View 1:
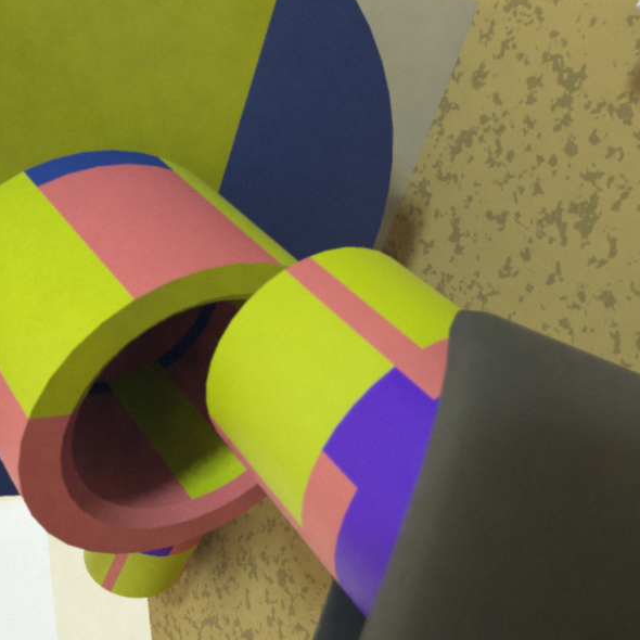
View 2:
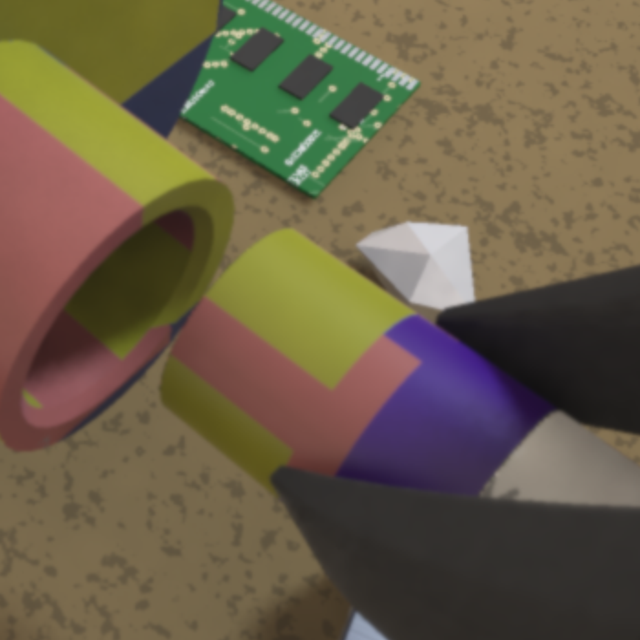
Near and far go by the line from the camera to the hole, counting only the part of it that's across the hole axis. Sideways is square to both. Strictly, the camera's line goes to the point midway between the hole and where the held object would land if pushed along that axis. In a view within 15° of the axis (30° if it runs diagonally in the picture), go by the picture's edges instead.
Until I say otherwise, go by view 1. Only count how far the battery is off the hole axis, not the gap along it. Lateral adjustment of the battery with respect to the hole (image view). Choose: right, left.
Left
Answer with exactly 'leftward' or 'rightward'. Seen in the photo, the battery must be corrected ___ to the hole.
leftward
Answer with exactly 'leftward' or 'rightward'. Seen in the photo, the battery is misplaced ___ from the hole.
rightward
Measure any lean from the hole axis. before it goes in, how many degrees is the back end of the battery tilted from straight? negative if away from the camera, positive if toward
+2°
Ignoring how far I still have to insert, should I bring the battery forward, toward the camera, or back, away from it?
I should bring it back.
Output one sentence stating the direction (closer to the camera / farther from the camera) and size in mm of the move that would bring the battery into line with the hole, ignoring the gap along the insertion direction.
Move it 4.3 mm farther from the camera.
